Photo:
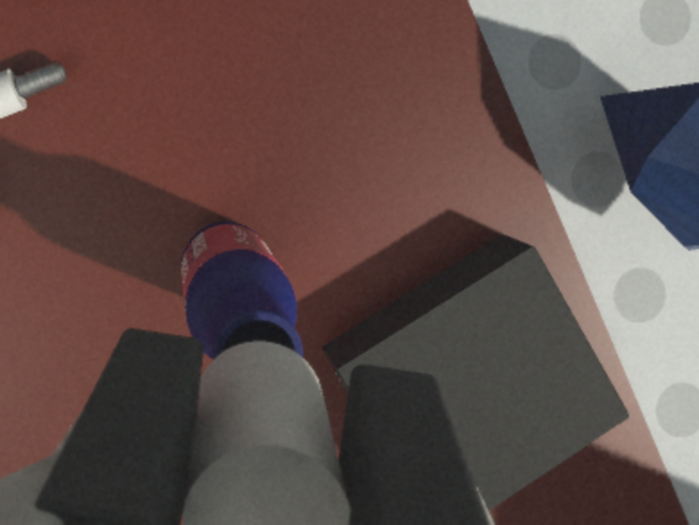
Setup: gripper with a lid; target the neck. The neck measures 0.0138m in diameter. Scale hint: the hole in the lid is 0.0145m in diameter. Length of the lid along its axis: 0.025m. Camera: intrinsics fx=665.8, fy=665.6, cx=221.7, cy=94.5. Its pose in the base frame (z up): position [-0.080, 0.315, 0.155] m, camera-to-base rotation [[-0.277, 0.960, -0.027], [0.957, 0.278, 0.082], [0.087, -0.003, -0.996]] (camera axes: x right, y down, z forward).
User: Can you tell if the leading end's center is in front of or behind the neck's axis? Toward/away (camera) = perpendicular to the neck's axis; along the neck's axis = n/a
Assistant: Behind
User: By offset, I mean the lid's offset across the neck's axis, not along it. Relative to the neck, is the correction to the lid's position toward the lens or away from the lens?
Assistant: Toward the lens
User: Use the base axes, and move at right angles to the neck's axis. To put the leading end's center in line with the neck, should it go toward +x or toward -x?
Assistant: -x
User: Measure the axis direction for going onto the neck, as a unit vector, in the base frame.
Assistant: [0.00, 0.00, -1.00]
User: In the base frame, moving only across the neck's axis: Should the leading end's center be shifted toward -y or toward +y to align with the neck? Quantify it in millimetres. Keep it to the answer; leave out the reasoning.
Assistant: -y, 1.1 mm
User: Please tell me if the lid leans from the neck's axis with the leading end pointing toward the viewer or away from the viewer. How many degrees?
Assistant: Toward, 3°
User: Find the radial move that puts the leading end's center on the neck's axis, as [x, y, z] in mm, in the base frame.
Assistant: [-5.2, -1.1, 0.0]
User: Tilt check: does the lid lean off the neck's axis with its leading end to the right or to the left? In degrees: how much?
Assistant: Right, 8°
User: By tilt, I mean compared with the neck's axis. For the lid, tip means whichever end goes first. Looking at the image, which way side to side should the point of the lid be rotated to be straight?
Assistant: Left
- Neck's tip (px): (258, 357)
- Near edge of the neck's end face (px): (244, 314)
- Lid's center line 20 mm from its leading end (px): (264, 494)
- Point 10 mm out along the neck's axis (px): (269, 385)
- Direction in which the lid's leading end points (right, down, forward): [0.02, -0.09, 1.00]
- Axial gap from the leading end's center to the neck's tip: 3.1 mm
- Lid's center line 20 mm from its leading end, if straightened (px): (283, 478)
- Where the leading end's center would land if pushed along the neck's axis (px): (256, 391)
